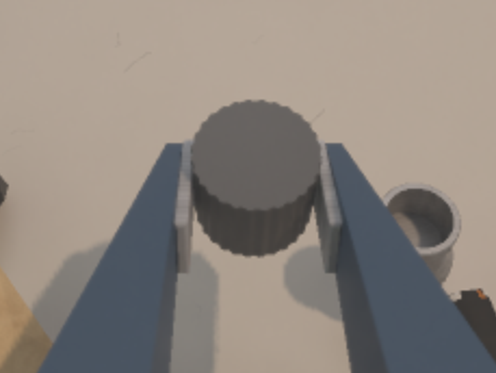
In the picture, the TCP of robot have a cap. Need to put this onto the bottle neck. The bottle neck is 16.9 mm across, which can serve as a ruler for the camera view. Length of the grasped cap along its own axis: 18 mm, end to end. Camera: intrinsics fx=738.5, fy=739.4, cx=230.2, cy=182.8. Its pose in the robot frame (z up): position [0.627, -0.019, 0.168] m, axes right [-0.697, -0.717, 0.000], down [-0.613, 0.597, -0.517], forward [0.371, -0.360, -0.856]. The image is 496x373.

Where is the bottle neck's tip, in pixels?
(419,217)
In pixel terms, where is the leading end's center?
(253,204)
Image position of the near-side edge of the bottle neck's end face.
(412,253)
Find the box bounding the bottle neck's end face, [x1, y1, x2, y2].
[378, 182, 461, 254]
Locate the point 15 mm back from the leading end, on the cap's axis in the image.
(255,162)
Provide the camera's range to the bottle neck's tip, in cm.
15.6 cm
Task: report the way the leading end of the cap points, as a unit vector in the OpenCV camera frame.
[0.00, 0.50, 0.86]
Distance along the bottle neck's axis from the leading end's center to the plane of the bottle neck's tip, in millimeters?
11 mm
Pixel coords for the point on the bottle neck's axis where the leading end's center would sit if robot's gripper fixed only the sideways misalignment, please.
(432,189)
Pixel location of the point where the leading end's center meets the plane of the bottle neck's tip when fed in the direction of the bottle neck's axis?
(251,231)
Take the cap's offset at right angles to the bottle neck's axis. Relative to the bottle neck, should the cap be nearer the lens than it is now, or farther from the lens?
Farther
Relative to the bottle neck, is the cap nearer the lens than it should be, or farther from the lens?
Nearer
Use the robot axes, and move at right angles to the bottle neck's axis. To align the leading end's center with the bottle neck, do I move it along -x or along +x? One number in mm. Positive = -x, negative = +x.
+22
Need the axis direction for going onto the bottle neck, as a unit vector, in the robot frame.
[0.00, 0.00, -1.00]
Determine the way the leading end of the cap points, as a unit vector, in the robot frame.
[0.01, -0.01, -1.00]
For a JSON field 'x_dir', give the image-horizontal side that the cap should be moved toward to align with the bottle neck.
right
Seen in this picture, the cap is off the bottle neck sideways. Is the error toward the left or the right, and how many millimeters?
Toward the left, 32 mm
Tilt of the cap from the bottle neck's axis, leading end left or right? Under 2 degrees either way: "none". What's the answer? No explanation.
none
